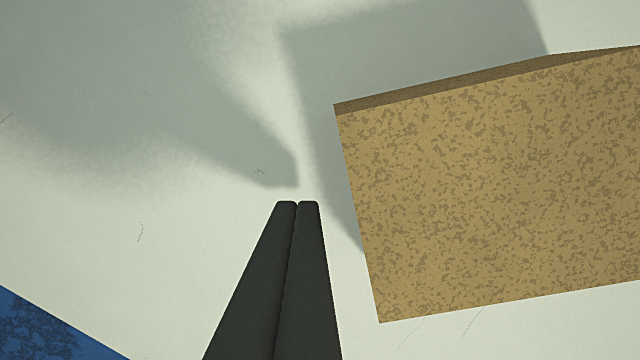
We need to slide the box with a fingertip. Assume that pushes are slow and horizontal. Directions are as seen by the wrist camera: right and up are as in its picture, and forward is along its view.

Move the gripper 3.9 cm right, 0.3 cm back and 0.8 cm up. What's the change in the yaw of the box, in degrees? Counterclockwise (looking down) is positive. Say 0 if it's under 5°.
0

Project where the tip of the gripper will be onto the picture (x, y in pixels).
(419, 188)

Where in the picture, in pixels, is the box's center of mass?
(469, 180)

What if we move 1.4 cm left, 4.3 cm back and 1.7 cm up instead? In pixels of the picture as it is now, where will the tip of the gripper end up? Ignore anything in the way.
(211, 146)

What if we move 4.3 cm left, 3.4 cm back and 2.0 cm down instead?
(99, 315)

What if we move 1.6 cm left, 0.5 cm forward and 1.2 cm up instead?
(253, 176)
